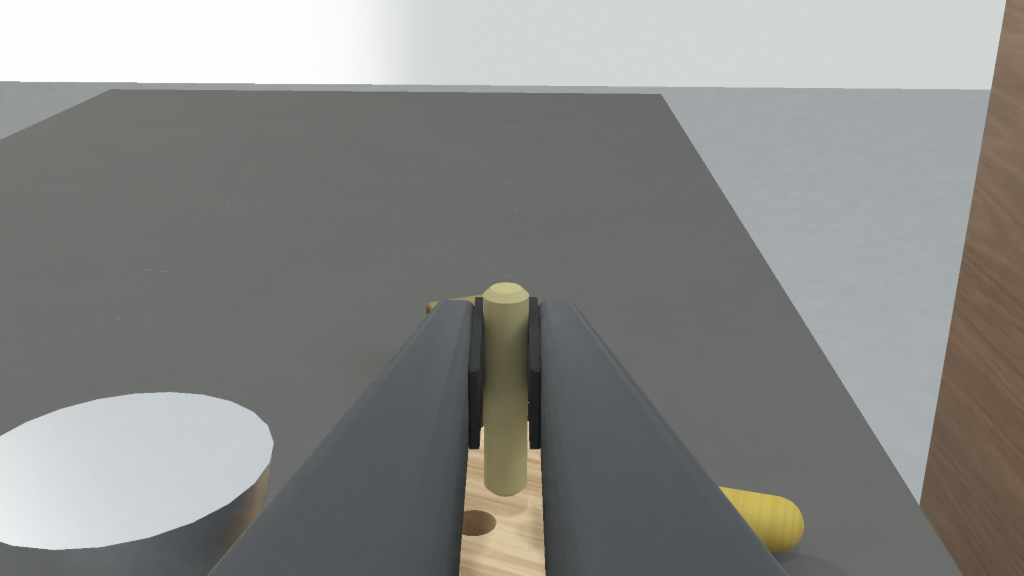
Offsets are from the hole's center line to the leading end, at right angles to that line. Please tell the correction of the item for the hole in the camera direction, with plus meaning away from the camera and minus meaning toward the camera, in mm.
-2.6 mm
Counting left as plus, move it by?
5.4 mm
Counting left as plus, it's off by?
-5.4 mm
